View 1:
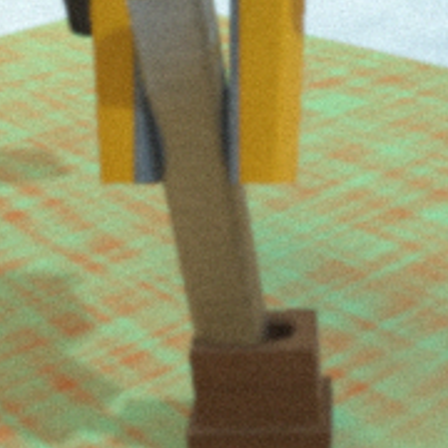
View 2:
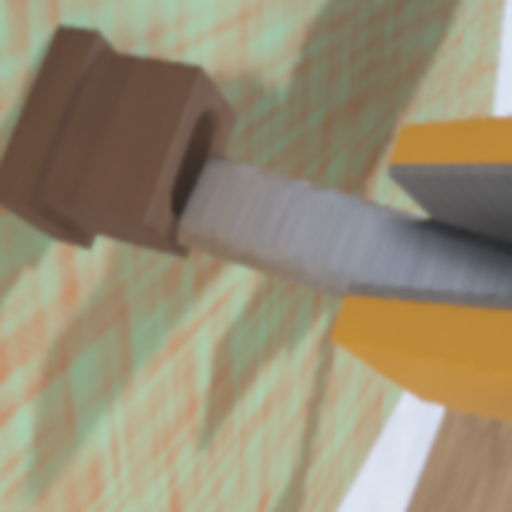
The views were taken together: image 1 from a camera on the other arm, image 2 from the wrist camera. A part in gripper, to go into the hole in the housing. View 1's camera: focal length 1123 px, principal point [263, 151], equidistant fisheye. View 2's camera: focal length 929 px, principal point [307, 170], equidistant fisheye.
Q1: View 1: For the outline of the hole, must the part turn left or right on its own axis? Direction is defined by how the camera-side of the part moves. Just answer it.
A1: Right

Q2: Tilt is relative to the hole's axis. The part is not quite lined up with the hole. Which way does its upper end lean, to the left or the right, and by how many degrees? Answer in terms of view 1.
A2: To the left, 4.0°

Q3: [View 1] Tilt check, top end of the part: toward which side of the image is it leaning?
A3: Left

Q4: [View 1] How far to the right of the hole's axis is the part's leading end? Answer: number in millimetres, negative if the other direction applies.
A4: -4.0

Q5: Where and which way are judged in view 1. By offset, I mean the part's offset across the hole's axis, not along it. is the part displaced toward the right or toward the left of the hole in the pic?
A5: toward the left

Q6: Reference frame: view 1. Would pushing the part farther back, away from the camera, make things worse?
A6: No

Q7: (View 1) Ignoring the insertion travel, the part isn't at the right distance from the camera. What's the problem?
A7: It's too close to the camera.

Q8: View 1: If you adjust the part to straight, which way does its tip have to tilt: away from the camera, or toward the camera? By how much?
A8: Toward the camera, 5.9 degrees

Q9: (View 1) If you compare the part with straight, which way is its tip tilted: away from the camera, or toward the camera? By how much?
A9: Away from the camera, 5.9 degrees

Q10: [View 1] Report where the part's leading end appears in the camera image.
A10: [232, 334]

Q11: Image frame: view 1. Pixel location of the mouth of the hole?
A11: [254, 329]

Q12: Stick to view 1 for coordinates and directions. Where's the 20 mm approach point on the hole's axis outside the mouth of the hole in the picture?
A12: [245, 228]

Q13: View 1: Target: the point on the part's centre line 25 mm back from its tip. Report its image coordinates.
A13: [209, 213]

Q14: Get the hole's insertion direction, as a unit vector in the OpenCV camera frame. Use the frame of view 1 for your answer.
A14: [0.07, 0.93, 0.36]

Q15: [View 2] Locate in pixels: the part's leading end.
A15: [199, 199]

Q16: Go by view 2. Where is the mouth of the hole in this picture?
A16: [196, 165]

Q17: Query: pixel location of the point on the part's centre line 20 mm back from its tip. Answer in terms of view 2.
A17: [340, 244]

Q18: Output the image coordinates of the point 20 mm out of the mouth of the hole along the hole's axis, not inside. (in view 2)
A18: [338, 195]

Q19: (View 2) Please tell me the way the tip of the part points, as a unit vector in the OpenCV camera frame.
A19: [-0.93, -0.28, 0.25]

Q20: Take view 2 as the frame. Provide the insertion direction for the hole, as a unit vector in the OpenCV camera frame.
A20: [-0.92, -0.19, 0.34]

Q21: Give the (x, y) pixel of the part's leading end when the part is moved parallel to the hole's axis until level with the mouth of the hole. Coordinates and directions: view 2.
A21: [194, 198]

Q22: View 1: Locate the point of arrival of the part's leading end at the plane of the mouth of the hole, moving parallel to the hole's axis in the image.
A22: [232, 337]
